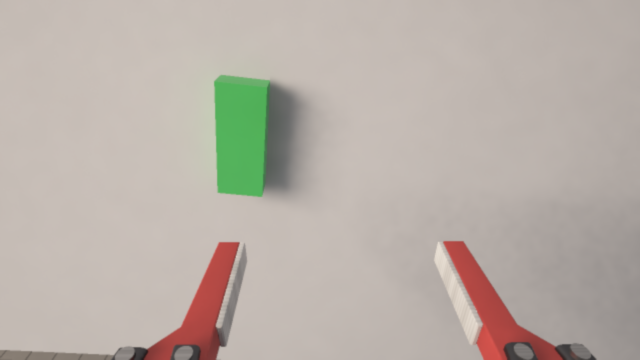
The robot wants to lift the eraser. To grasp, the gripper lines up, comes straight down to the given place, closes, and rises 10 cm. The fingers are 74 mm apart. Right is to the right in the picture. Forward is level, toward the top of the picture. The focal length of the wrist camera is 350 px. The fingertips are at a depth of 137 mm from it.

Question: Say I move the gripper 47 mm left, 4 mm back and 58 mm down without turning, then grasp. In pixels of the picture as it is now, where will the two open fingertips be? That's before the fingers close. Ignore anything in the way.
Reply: [178, 185] and [315, 185]

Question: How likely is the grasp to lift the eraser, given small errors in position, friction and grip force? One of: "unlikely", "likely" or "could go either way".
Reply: likely
